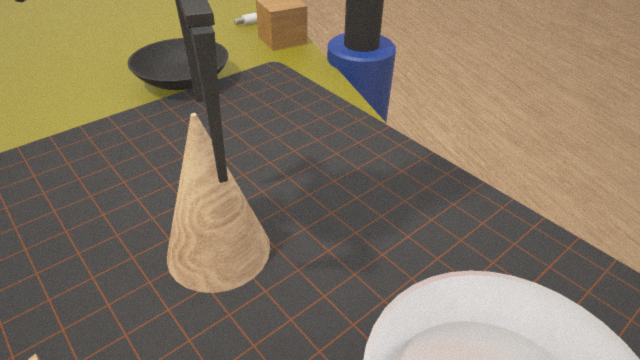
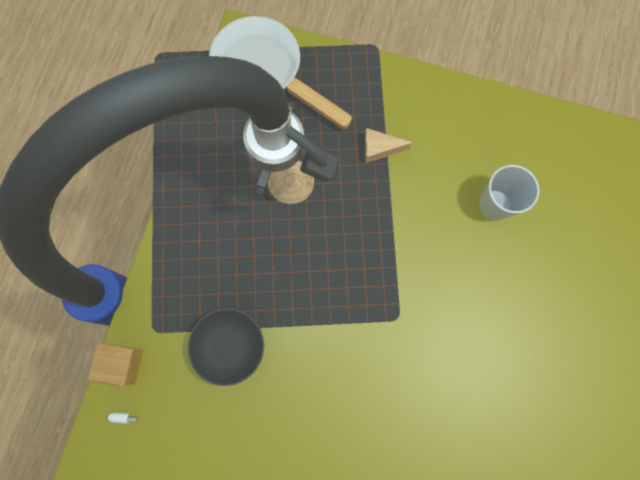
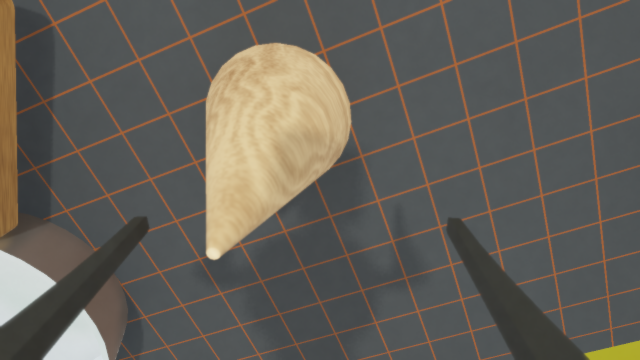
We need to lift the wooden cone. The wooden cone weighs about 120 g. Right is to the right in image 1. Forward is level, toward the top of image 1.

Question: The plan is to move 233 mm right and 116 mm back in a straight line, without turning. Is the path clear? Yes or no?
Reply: Yes
